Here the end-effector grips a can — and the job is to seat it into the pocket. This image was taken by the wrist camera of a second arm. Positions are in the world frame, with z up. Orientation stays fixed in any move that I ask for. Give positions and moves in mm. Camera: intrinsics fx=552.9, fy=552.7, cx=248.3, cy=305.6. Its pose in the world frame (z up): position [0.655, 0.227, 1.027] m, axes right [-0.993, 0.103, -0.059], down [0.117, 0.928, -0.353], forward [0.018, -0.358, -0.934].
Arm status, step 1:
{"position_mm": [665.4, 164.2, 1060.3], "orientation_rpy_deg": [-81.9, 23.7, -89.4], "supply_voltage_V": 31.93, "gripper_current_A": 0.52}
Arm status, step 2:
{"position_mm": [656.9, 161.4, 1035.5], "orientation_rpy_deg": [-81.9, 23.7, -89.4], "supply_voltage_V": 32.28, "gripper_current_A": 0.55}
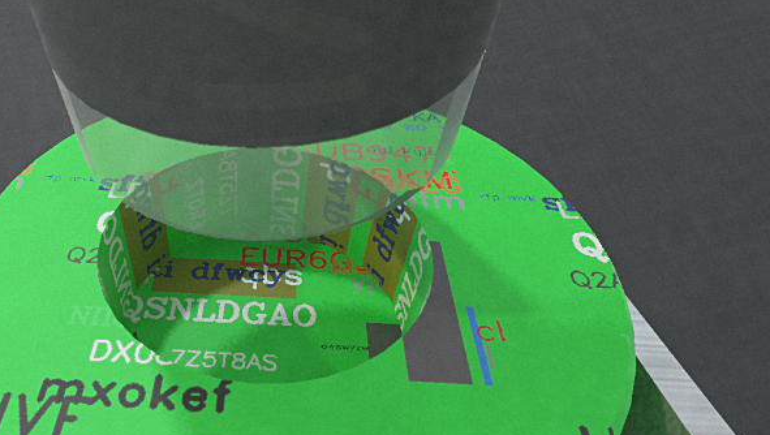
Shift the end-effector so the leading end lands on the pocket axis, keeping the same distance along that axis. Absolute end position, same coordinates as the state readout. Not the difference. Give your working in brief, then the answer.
Now at [656.9, 161.4, 1035.5]
Move by [0.2, 5.3, 1.8]
x: 656.9 + 0.2 = 657.1
y: 161.4 + 5.3 = 166.7
z: 1035.5 + 1.8 = 1037.3
So: [657.1, 166.7, 1037.3]

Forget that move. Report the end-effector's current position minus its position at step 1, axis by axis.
[-8.5, -2.8, -24.8]

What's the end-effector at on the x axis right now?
656.9 mm

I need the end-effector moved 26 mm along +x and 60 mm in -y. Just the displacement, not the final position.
[26.0, -60.0, 0.0]
